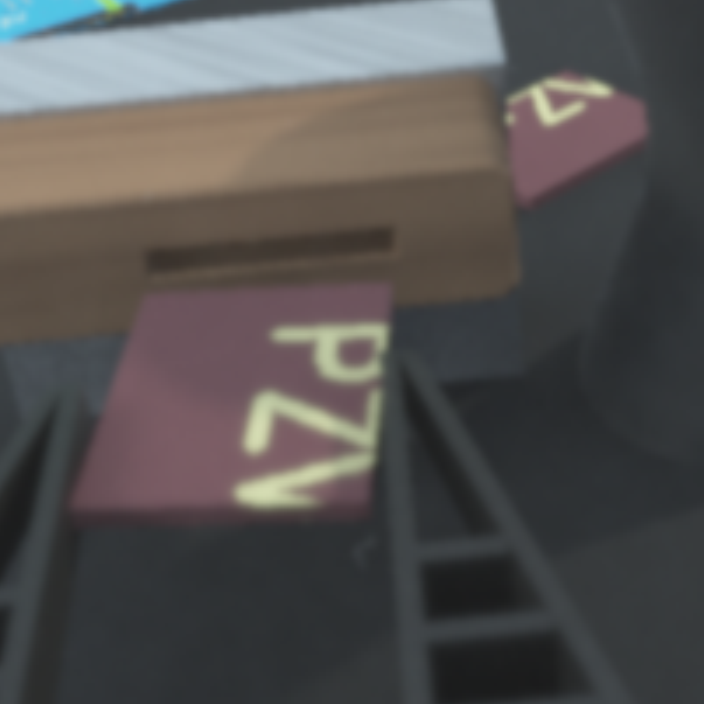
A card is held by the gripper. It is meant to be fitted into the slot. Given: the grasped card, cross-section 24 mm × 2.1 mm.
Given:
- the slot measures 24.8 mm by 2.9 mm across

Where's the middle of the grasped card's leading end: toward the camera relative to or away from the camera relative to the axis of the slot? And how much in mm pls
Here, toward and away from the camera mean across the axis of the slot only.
0.0 mm
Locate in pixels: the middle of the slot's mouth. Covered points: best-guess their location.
[271, 253]
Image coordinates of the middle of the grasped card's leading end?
[268, 296]
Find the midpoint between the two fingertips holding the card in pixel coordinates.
[235, 394]
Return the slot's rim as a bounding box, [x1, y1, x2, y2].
[146, 229, 395, 277]
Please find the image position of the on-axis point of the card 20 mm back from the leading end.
[240, 422]
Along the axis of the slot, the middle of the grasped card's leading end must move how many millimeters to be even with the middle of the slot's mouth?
7.7 mm
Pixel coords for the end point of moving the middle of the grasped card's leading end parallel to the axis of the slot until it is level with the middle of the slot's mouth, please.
[271, 253]
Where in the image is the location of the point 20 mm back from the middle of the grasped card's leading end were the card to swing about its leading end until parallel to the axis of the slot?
[261, 427]
